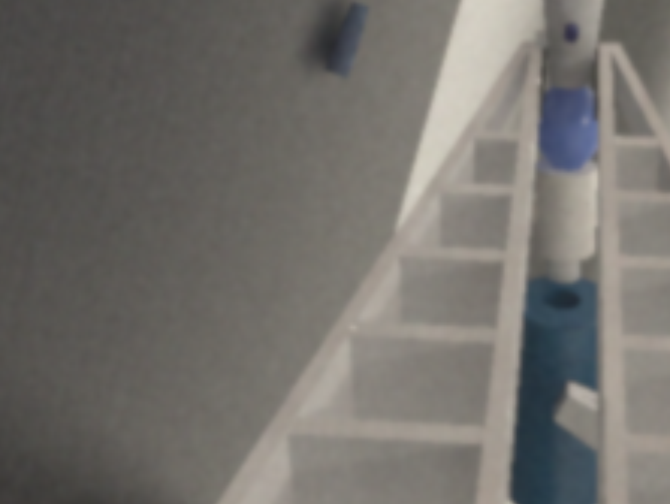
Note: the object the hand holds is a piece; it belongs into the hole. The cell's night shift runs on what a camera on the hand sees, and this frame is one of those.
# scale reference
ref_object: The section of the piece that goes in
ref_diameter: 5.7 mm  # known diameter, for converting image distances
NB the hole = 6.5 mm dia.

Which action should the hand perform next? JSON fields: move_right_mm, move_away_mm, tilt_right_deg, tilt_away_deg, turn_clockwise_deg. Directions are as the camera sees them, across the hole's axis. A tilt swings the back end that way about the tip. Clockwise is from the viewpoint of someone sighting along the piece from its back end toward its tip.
{"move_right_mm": 0.0, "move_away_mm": -6.9, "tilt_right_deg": 0, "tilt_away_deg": -3, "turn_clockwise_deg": 0}
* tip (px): (562, 275)
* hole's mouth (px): (561, 299)
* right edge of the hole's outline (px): (581, 300)
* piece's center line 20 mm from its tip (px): (566, 162)
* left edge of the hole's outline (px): (542, 298)
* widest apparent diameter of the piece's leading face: 33 px
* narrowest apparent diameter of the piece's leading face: 14 px
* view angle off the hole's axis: 61°
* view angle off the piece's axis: 65°
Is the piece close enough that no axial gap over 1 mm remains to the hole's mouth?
yes
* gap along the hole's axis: 0.6 mm
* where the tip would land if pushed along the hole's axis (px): (562, 279)
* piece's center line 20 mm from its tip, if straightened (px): (567, 164)
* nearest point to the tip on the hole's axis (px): (562, 295)
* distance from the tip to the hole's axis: 6.9 mm
